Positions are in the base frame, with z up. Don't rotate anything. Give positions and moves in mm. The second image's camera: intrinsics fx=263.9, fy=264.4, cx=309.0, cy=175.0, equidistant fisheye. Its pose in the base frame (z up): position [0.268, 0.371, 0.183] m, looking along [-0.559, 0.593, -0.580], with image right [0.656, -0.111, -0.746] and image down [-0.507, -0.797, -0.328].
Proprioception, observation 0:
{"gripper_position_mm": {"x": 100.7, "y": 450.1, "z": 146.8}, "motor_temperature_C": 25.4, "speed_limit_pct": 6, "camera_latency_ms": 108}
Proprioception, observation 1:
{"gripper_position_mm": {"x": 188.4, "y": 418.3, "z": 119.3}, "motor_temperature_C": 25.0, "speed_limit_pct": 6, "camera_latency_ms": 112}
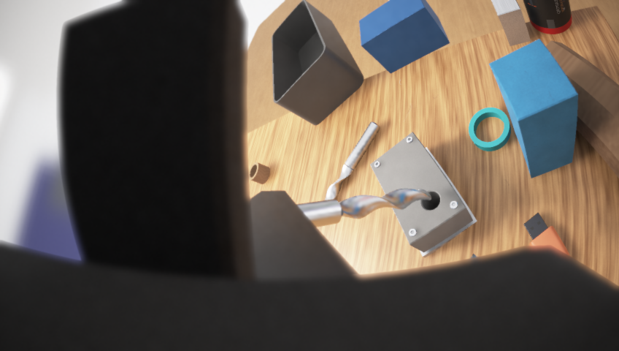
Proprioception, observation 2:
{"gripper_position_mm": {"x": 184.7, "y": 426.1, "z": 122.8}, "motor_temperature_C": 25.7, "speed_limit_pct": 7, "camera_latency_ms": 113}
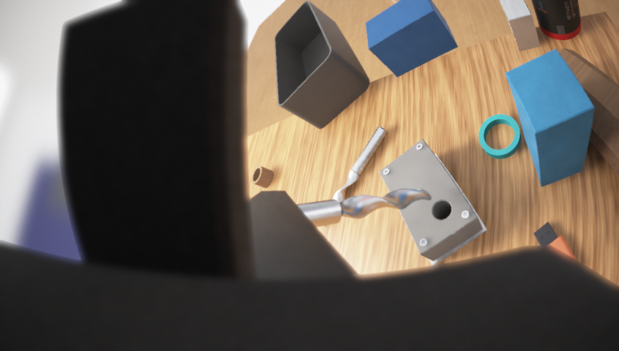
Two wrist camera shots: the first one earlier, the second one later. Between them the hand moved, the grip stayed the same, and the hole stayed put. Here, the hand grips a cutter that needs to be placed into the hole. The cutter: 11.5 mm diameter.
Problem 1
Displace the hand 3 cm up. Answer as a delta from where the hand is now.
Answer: {"x": 0.0, "y": 0.0, "z": 30.0}
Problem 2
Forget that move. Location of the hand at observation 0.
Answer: {"x": 100.7, "y": 450.1, "z": 146.8}
